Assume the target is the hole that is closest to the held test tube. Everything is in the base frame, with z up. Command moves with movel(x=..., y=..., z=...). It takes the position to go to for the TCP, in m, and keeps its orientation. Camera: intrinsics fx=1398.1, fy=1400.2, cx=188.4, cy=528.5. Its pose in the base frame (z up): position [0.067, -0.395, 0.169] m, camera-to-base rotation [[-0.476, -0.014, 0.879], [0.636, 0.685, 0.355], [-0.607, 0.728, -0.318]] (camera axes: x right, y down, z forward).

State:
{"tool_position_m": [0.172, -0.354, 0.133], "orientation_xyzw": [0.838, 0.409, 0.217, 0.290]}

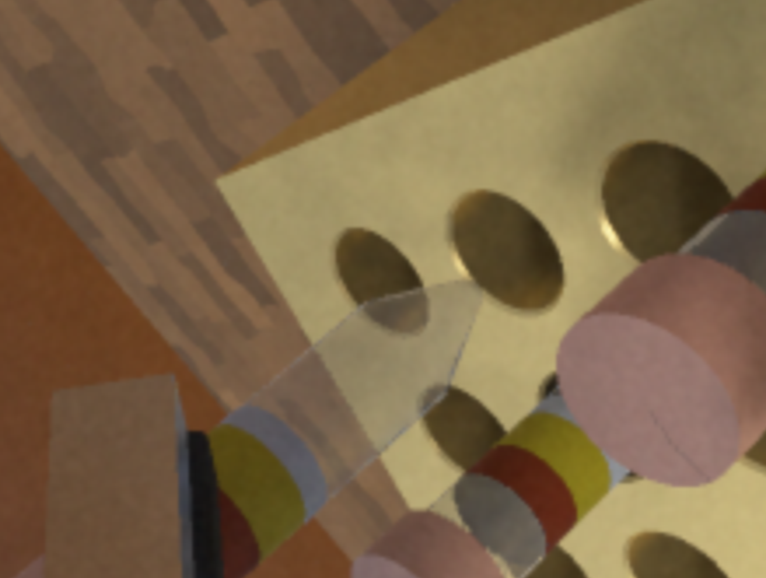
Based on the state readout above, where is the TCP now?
[0.172, -0.354, 0.133]
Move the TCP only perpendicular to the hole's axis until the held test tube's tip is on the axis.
movel(x=0.176, y=-0.353, z=0.133)
